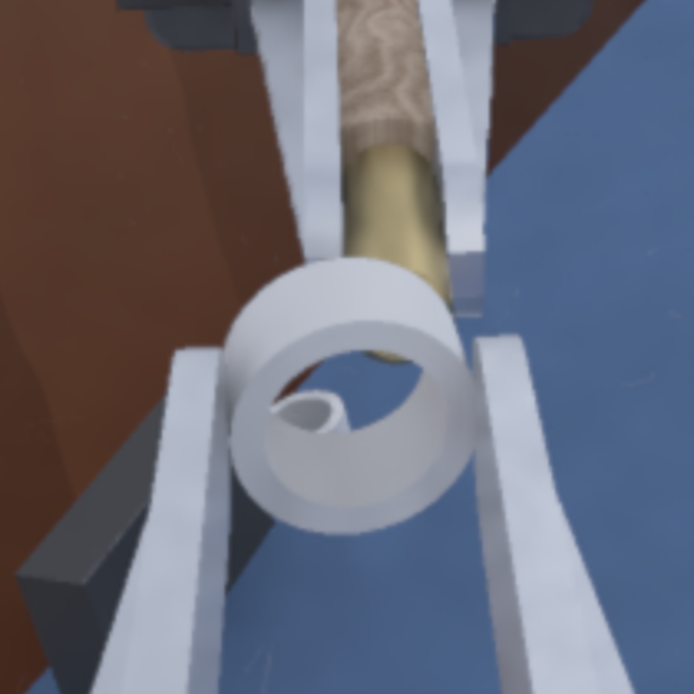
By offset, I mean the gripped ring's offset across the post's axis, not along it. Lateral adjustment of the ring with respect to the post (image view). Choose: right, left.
Right

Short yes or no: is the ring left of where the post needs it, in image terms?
Yes

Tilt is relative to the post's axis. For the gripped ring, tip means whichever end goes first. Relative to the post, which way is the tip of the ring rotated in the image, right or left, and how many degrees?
Left, 7.0 degrees

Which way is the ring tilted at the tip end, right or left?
Left

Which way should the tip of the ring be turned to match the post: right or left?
Right

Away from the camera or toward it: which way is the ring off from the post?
toward
